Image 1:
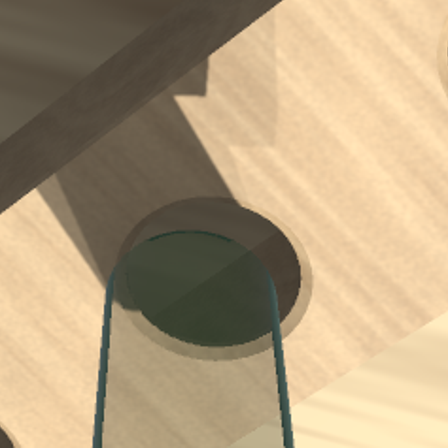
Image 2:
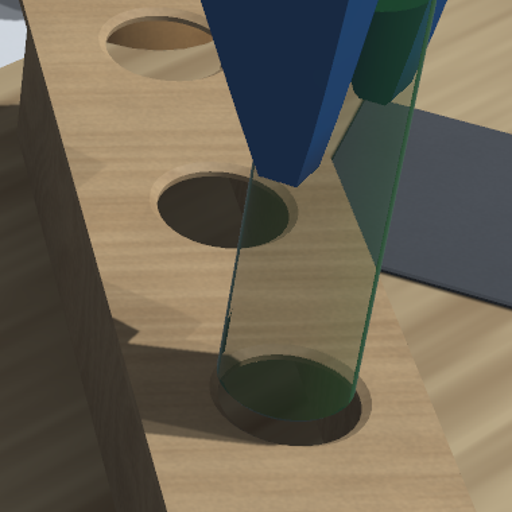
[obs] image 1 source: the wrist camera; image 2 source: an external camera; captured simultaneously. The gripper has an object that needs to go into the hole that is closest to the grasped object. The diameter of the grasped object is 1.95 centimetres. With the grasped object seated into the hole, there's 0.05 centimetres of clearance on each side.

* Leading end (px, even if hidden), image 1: (190,297)
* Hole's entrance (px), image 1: (212,281)
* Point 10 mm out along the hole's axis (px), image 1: (211,334)
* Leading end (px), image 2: (284,382)
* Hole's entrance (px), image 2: (290,394)
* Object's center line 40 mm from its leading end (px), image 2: (330,143)
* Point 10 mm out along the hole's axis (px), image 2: (300,338)
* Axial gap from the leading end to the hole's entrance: 3.6 mm
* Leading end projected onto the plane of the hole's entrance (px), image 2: (281,402)
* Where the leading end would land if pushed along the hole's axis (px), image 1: (191,279)
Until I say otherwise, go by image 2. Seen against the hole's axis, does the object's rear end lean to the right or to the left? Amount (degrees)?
Right, 0.8°
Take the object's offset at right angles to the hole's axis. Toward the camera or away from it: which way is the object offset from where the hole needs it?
Toward
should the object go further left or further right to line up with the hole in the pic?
further right
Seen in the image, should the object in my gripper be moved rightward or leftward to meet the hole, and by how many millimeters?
Rightward, 1.0 mm
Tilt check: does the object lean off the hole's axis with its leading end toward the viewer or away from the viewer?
Toward
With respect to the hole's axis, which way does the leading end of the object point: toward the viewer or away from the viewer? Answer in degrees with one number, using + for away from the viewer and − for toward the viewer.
-1.9
